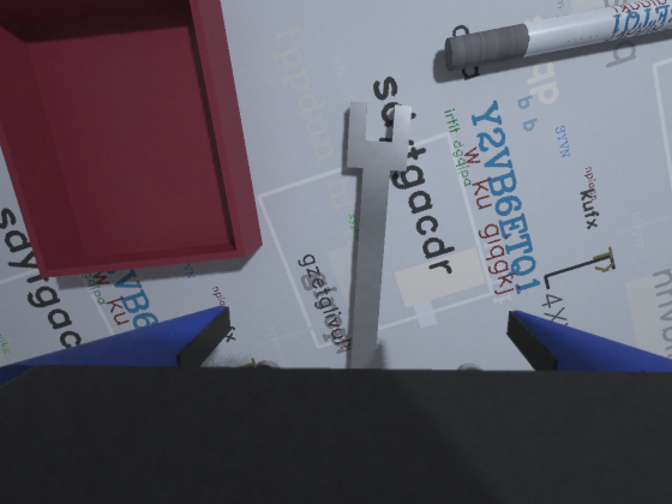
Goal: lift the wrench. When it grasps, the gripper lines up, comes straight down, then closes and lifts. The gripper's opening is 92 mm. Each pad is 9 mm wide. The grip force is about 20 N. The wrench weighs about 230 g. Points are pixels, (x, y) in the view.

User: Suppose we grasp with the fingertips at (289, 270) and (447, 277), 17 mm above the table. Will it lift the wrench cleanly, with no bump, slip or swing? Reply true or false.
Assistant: false
